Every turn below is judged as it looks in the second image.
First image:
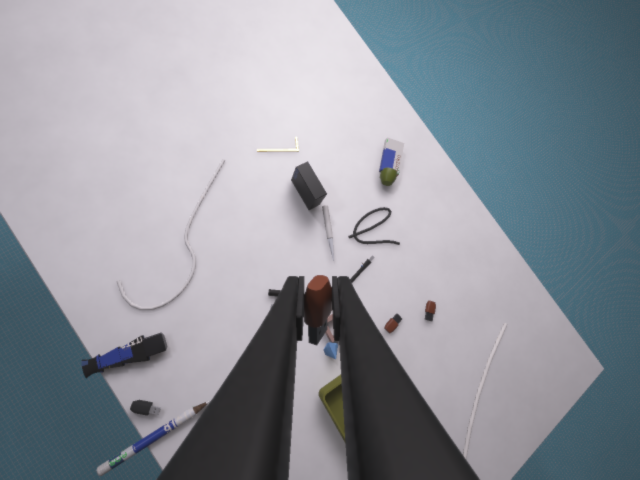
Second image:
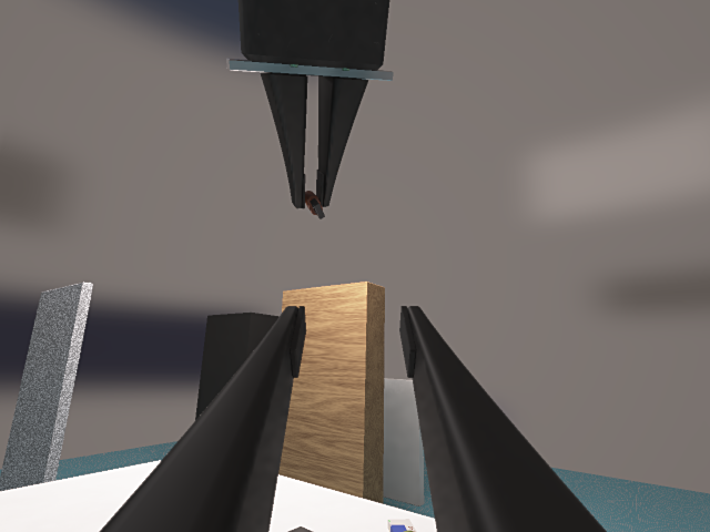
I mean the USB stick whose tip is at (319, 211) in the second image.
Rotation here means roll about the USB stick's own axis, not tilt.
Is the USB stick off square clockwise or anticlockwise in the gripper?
Anticlockwise
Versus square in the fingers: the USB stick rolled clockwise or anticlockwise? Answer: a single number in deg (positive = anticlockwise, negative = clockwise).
26
